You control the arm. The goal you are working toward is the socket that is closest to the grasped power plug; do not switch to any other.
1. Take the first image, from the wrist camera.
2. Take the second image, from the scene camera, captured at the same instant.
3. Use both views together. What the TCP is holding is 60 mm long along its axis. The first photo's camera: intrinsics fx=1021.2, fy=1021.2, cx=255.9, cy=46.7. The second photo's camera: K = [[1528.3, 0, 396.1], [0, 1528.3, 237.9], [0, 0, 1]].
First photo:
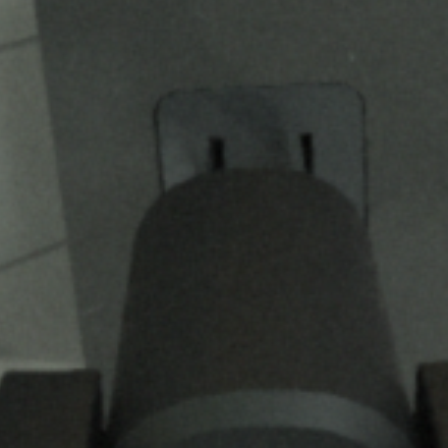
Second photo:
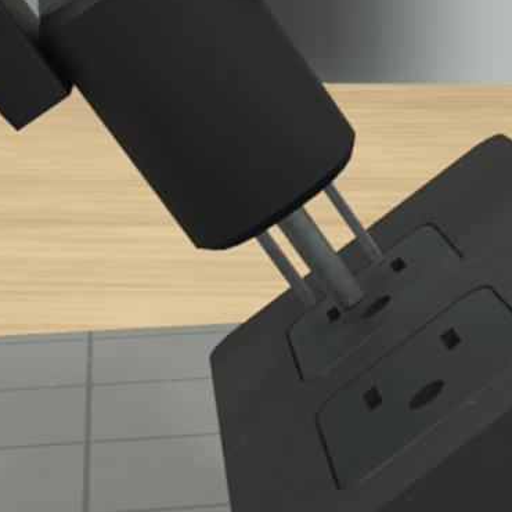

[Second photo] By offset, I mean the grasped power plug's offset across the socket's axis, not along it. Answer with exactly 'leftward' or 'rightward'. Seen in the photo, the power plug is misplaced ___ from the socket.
leftward

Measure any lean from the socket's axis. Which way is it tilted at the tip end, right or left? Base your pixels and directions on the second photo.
left

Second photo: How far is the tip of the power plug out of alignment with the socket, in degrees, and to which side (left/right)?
2 degrees, left

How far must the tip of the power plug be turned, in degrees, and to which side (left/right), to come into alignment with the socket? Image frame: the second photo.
2 degrees, right

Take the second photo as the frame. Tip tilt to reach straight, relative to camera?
3° toward the camera.

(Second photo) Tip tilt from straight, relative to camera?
3° away from the camera.

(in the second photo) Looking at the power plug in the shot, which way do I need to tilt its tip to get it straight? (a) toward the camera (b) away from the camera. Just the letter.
a

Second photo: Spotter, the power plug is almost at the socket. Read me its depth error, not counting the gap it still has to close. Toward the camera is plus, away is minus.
-2.2 mm

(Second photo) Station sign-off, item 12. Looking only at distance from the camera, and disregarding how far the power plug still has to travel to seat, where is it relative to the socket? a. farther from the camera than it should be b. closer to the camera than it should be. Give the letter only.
a

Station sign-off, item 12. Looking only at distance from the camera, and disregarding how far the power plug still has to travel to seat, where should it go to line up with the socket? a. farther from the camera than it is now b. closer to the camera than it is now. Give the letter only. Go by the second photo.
b

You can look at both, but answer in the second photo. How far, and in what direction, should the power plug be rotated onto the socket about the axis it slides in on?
3 degrees counterclockwise

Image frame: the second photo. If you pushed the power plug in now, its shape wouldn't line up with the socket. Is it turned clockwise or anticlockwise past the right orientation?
It's turned clockwise past it.

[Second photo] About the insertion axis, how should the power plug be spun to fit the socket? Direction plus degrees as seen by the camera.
CCW 3°
